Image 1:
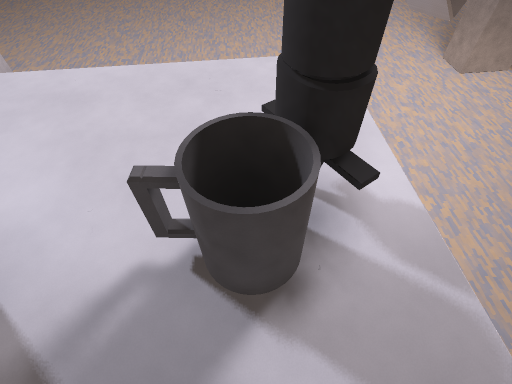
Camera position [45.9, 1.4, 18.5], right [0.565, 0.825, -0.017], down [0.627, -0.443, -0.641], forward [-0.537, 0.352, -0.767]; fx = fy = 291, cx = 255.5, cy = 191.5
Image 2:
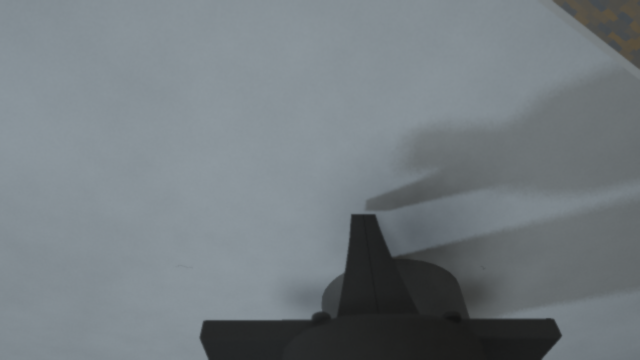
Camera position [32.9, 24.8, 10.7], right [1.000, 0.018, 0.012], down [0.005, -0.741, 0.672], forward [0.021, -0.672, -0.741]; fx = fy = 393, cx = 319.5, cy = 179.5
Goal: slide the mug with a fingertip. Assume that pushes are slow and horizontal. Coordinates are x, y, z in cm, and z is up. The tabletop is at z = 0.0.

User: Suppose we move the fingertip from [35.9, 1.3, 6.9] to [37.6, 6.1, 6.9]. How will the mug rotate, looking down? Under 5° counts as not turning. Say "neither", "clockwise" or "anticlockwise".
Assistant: anticlockwise

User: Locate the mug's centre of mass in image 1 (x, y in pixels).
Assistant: [240, 214]
